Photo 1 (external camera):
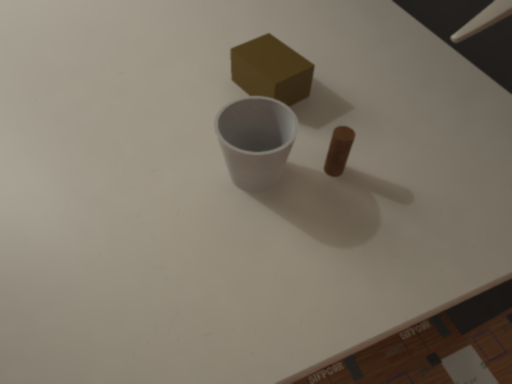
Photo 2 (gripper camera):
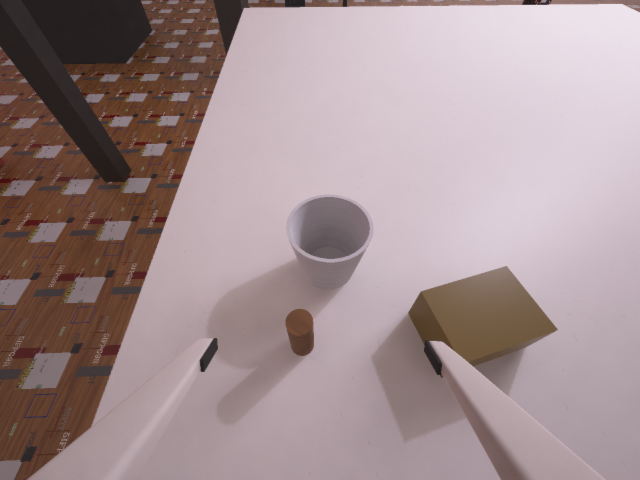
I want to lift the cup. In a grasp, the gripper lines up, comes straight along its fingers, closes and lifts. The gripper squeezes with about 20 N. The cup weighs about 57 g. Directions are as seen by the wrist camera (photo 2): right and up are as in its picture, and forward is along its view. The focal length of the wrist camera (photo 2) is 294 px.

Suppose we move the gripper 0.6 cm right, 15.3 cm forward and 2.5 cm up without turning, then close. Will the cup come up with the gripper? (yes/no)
no

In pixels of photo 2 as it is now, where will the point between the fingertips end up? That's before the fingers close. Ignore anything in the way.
(327, 258)

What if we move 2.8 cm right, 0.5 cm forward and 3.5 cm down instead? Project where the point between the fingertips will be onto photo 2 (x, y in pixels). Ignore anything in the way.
(386, 423)

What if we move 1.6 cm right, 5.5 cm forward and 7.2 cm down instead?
(347, 432)

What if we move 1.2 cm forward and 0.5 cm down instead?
(320, 345)

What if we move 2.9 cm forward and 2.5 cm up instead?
(320, 274)

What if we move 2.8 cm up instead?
(320, 275)

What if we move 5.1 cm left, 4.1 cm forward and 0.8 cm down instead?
(226, 332)

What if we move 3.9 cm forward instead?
(320, 318)

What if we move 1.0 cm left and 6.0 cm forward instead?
(303, 309)
